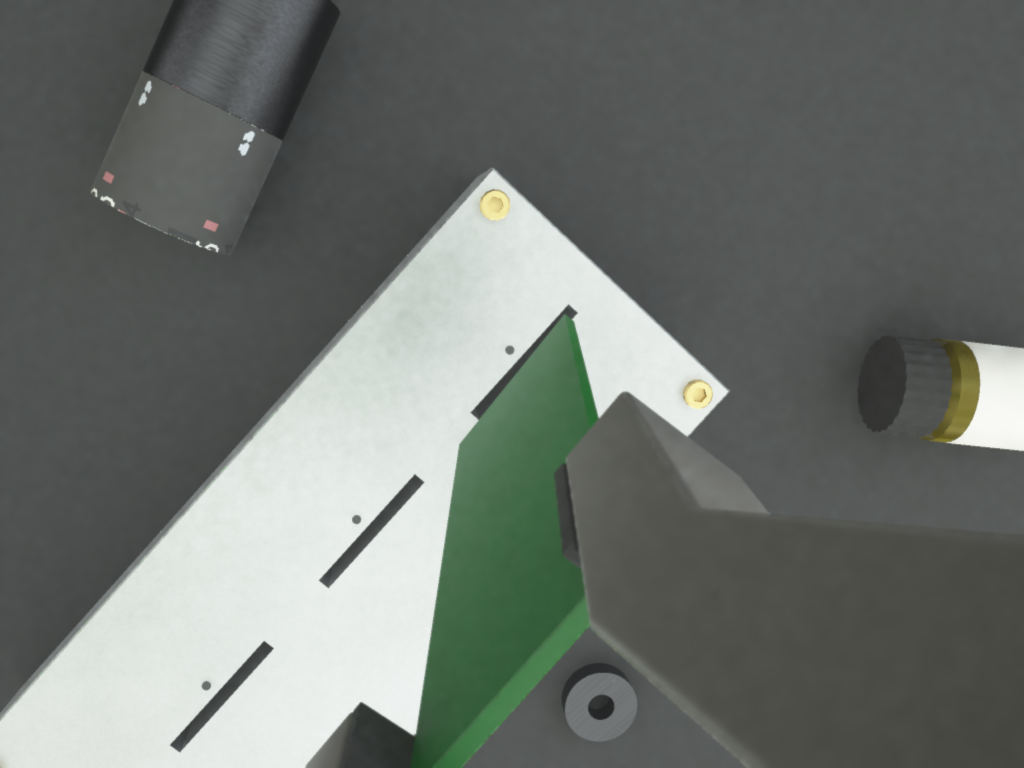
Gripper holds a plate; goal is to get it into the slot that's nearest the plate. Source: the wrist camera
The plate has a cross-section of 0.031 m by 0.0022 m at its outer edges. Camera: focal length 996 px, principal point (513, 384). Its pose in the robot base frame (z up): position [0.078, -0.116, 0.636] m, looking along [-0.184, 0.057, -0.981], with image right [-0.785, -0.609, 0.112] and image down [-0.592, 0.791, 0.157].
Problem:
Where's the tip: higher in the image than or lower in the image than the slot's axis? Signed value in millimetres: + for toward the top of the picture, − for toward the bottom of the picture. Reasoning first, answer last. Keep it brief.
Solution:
Tip at (515, 383), slot at (524, 362)
Gap along the axis ≈ 35.7 mm
Pushed straight in, it lands at (496, 357)
Its miss has a component of 5.6 px toward the top of the picture
Scale that way ≈ 4.59 px/mm
Offset = 5.6 / 4.59 = 1.2 mm
So: 1.2
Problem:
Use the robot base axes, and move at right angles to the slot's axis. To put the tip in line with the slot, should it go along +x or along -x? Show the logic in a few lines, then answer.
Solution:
Move right ≈ 6.0 mm, along [-0.79, -0.61, 0.00]
Move toward the bottom of the picture ≈ 1.2 mm, along [-0.61, 0.79, 0.00]
x: 6.0 × -0.79 + 1.2 × -0.61 = -5.5 mm
So: -x
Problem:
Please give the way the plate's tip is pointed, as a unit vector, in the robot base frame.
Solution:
[0.00, -0.17, -0.98]
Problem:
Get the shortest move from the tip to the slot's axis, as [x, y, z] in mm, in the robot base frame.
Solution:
[-5.5, -2.7, 0.0]
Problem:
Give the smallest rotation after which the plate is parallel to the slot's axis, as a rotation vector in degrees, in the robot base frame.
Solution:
[10, 0, 0]
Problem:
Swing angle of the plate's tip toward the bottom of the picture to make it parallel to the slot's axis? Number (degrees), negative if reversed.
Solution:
8
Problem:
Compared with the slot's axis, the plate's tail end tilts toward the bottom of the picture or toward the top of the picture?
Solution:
down
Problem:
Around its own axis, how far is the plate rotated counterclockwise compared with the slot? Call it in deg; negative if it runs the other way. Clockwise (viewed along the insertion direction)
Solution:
5
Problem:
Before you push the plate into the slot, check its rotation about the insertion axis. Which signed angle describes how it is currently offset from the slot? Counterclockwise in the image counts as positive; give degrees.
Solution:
+5°
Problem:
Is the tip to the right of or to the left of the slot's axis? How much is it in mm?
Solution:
left, 6.0 mm
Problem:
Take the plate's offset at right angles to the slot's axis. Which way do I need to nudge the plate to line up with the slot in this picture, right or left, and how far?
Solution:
Right, 6.0 mm
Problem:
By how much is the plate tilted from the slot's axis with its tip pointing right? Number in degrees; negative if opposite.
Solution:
6
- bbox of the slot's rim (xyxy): [470, 304, 578, 421]
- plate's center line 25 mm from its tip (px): (515, 429)
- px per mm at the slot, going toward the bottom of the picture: 4.6
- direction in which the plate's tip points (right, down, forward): [0.00, -0.29, 0.96]
